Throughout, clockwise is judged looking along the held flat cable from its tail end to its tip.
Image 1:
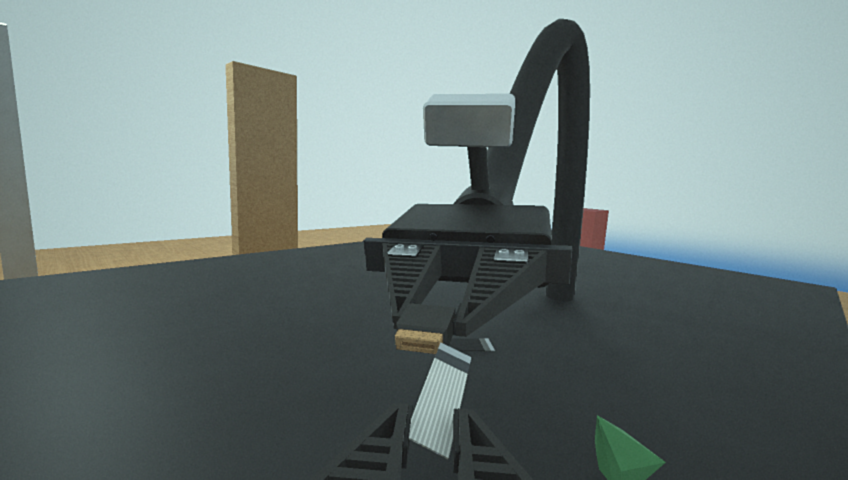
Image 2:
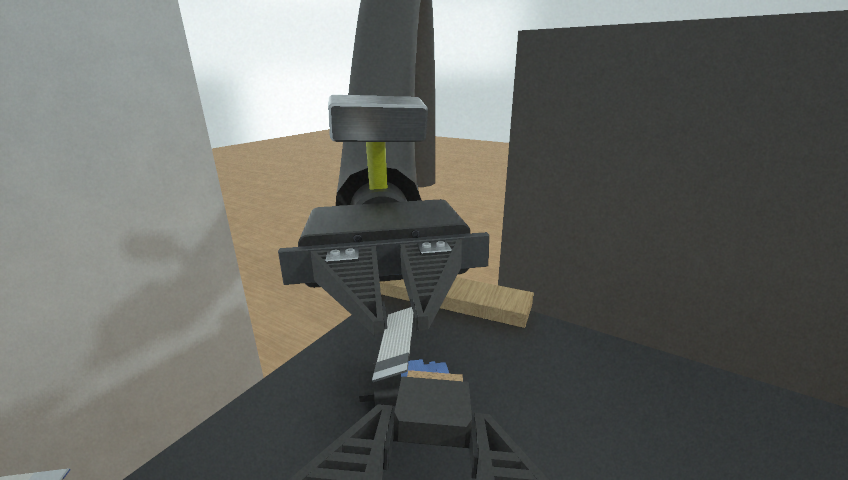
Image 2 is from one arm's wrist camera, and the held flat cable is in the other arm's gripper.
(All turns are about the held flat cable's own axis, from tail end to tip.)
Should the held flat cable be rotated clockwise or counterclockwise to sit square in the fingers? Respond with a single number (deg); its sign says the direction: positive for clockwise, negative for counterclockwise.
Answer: -19
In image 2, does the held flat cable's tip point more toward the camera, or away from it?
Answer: toward
